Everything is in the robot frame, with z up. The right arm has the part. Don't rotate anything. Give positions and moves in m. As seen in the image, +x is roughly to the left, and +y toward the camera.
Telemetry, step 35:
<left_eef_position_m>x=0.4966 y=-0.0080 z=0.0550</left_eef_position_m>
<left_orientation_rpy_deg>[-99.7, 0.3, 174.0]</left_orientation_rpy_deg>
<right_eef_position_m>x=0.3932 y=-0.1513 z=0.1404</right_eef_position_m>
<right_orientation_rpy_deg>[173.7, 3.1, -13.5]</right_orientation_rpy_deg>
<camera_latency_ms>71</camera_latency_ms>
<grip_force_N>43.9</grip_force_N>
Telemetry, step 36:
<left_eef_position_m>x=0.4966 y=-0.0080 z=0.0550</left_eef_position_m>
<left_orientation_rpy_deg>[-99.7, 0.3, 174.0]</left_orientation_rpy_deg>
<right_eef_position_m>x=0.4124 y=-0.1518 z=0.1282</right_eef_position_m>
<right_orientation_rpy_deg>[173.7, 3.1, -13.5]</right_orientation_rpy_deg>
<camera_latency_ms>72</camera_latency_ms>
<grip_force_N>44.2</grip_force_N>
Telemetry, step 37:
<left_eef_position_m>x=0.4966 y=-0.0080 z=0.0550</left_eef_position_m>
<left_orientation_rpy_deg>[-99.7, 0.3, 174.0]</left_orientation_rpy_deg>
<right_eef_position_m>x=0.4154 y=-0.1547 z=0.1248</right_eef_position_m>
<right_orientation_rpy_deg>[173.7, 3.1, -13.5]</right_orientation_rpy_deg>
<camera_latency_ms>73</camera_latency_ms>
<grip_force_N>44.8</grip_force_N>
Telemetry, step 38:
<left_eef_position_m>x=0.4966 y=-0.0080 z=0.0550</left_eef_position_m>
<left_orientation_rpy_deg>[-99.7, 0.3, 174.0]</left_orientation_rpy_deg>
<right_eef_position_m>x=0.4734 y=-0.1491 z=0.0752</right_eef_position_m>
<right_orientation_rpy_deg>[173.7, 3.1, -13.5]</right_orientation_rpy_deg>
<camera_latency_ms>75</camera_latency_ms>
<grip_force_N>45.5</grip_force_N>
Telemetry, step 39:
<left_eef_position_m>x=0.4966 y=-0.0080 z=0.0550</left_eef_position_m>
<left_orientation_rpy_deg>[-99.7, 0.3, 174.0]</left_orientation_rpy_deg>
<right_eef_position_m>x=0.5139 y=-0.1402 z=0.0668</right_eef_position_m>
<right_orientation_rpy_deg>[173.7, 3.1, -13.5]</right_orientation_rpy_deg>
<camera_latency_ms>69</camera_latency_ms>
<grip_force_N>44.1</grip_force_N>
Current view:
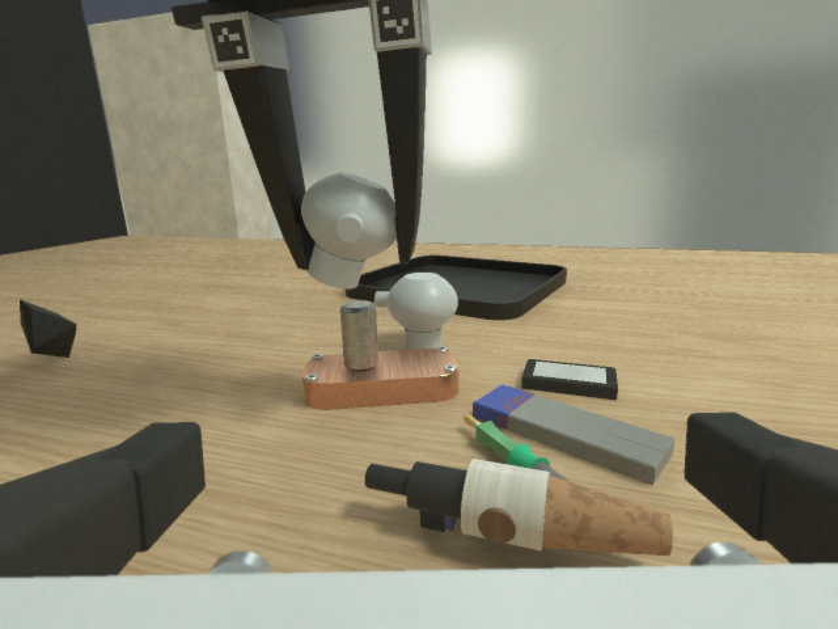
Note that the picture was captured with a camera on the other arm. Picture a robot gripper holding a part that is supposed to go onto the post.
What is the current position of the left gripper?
x=0.4966 y=-0.0080 z=0.0550
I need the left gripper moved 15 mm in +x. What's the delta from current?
x=0.0150 y=0.0000 z=0.0000
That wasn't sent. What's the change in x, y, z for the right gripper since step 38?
x=0.0405 y=0.0089 z=-0.0084
